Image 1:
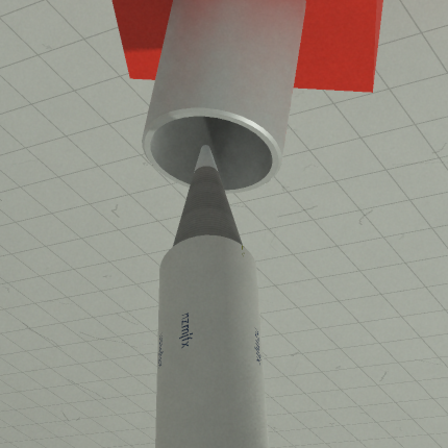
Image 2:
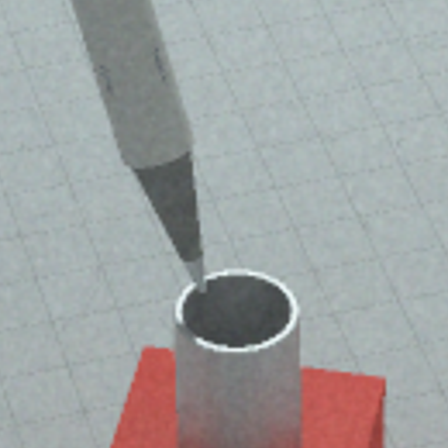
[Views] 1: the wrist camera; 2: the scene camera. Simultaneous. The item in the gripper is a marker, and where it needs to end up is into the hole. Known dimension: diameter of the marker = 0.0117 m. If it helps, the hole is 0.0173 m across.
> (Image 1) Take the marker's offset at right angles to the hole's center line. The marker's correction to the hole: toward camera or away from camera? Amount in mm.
Away from camera, 5.3 mm.
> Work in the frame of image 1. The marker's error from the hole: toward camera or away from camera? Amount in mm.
Toward camera, 5.3 mm.
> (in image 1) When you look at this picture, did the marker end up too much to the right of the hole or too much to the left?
left
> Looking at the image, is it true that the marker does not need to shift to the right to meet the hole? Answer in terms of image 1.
No
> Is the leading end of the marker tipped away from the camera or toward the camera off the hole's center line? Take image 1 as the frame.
Away
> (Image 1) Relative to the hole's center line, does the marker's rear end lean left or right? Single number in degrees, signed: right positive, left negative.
7
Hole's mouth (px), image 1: (211, 154)
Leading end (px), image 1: (205, 148)
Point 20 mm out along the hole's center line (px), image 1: (187, 277)
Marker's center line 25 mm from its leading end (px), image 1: (208, 271)
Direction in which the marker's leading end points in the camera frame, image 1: [0.01, -0.68, 0.73]
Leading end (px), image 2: (203, 291)
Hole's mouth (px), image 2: (236, 310)
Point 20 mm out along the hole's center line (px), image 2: (235, 212)
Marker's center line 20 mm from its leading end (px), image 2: (167, 179)
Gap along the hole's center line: 2.8 mm
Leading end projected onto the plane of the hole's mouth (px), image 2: (203, 305)
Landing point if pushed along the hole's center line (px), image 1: (208, 131)
